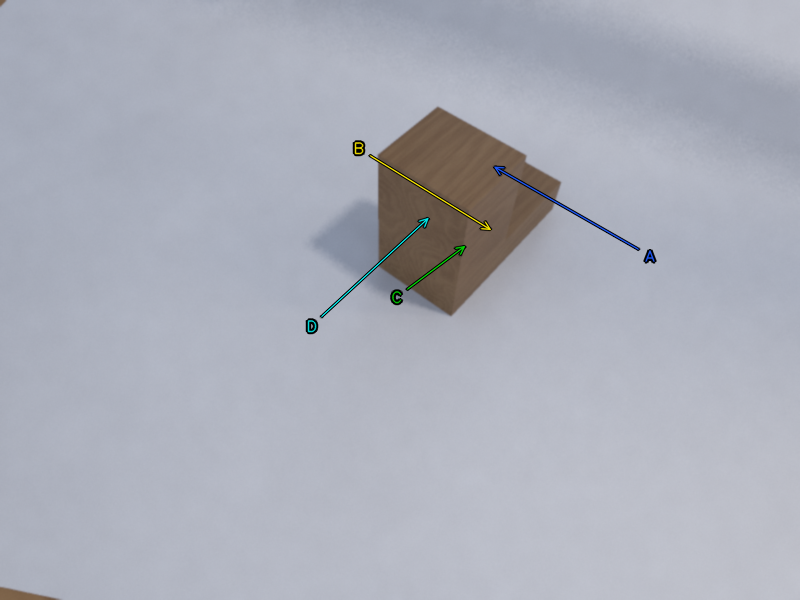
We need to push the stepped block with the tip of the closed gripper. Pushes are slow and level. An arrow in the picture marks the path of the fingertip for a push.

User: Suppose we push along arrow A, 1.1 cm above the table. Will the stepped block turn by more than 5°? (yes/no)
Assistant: yes
